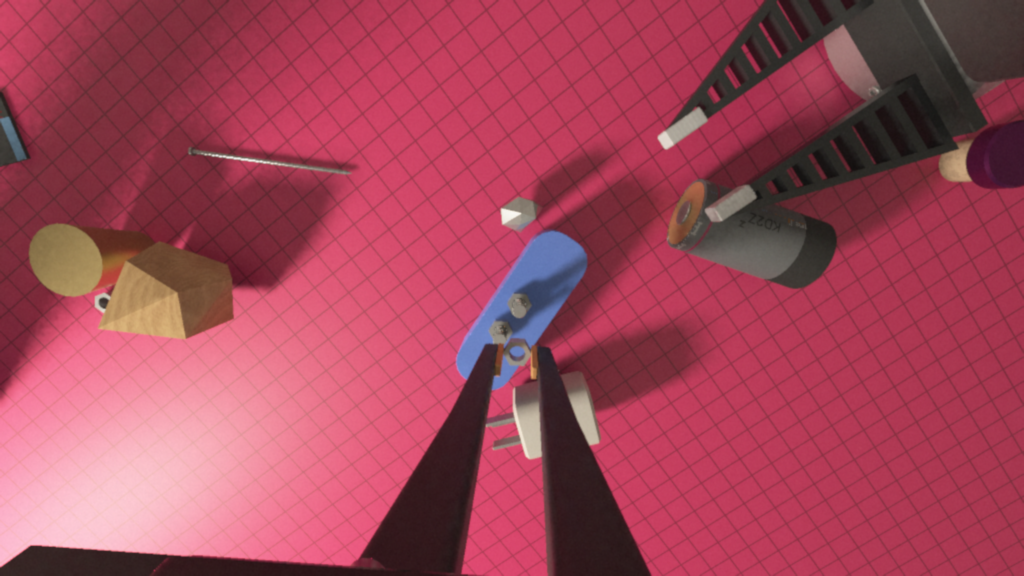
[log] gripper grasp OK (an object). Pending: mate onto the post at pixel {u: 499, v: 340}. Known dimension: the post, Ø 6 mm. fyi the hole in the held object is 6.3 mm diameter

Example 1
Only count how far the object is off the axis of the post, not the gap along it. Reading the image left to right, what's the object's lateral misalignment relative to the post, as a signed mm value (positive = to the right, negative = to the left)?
+8 mm
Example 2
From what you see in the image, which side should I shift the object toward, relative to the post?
The left
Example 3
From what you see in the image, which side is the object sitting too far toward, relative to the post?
The right
